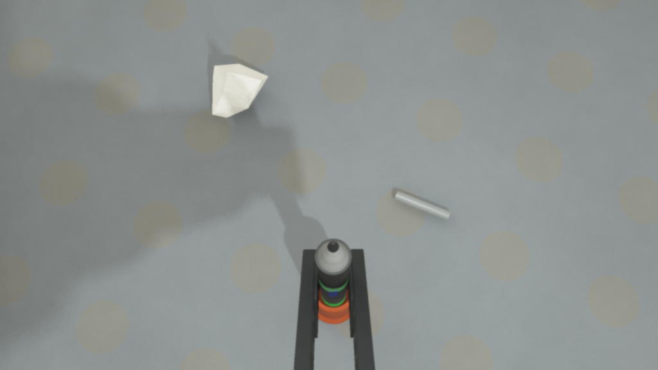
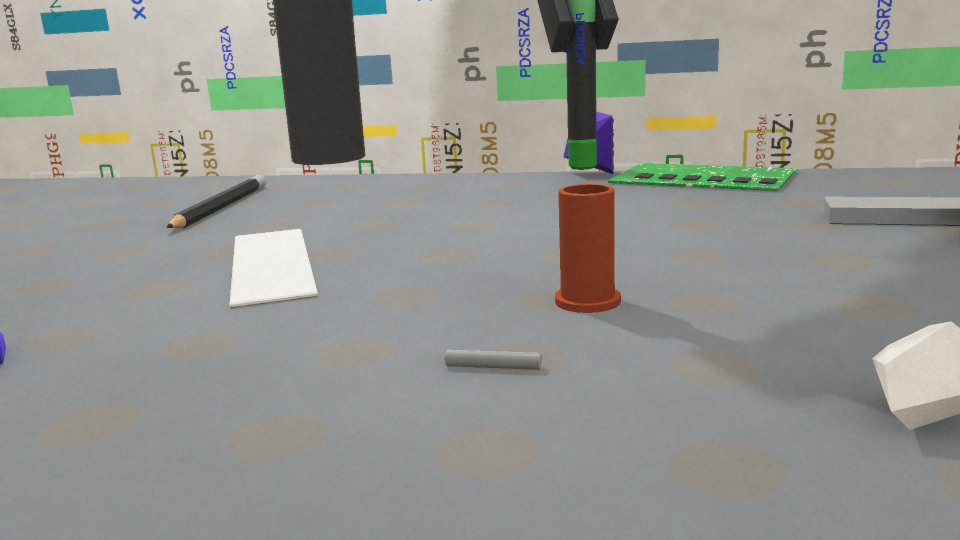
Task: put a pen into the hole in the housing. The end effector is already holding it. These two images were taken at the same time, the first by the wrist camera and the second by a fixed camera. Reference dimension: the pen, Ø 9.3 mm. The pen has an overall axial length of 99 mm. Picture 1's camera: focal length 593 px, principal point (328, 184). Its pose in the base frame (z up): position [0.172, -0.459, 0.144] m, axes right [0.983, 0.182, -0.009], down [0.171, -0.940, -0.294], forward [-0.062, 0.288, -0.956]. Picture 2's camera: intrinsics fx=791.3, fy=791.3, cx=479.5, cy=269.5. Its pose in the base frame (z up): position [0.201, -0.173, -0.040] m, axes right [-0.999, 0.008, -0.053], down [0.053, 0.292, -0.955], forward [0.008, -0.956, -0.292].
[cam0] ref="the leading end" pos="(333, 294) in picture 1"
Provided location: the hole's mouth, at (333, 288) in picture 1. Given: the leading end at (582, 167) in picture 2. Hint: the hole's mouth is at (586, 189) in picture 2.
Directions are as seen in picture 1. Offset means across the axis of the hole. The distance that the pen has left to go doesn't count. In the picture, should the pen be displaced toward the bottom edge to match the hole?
No
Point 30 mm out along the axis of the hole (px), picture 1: (333, 277)
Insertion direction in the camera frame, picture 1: [0.01, 0.29, 0.96]
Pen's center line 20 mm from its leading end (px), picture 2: (581, 106)
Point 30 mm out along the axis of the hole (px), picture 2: (584, 96)
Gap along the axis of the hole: 6.6 mm
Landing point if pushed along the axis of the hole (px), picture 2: (582, 187)
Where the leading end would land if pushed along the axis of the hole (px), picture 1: (333, 296)
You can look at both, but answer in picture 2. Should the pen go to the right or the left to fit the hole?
It should go to the right.
